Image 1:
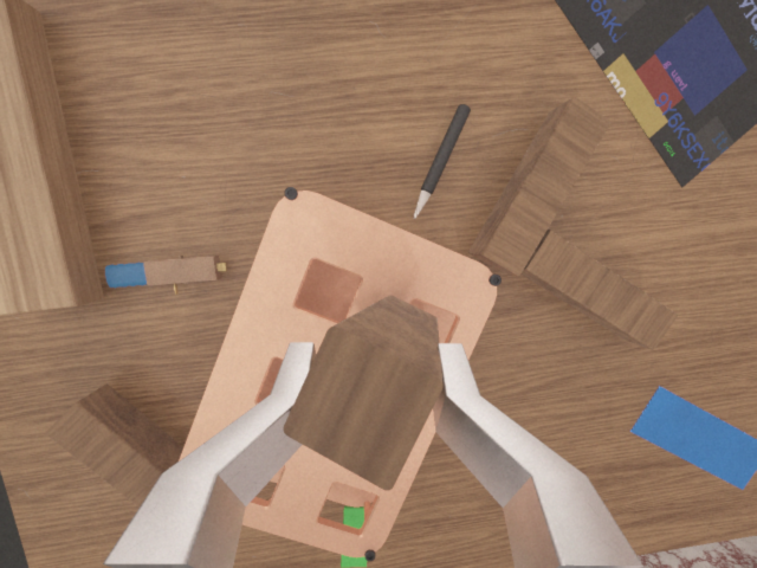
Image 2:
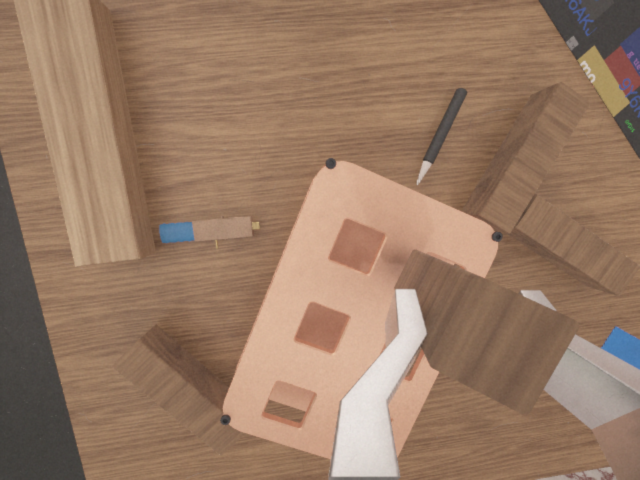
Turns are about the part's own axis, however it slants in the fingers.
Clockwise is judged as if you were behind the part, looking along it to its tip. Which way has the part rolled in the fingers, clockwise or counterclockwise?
clockwise
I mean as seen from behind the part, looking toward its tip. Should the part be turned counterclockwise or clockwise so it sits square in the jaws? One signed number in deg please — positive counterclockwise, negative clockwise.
25
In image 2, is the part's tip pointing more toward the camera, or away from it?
away
